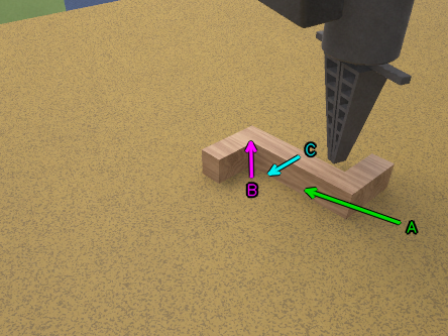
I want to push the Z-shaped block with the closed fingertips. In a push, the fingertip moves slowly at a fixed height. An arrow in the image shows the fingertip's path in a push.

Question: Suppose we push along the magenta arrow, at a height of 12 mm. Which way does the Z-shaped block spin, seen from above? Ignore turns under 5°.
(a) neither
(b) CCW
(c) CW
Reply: c
